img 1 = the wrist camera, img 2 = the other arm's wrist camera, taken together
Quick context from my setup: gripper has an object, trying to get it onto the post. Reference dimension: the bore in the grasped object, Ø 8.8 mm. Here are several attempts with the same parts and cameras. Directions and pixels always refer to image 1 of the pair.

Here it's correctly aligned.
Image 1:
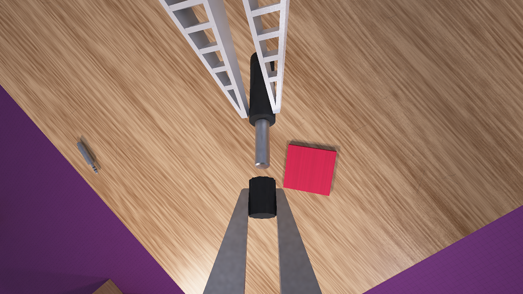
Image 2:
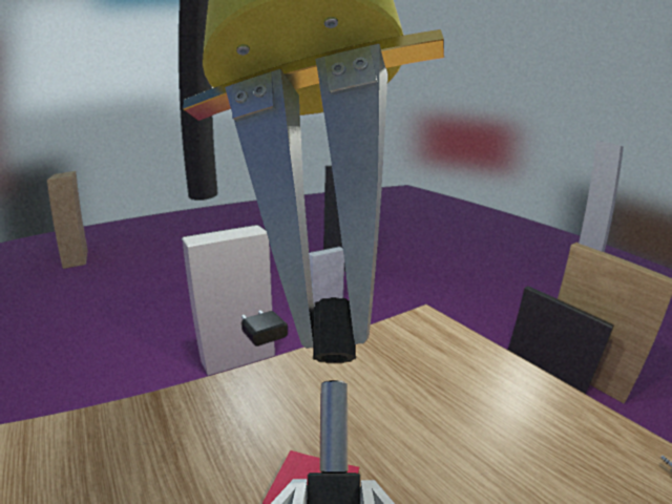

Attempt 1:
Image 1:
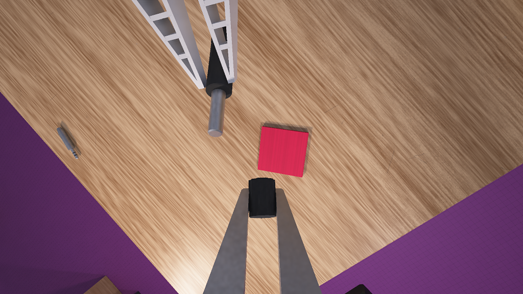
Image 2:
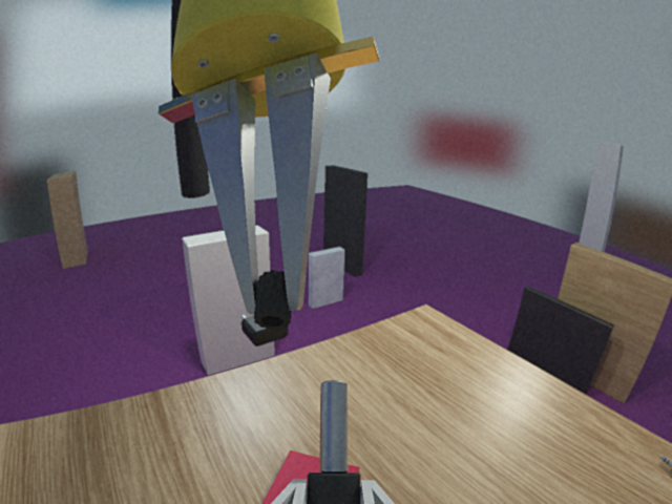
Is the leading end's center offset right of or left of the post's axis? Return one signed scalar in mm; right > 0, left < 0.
27
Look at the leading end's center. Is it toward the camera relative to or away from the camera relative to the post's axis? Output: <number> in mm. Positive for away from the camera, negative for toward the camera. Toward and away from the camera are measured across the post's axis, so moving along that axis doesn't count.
3
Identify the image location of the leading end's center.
x=261, y=180
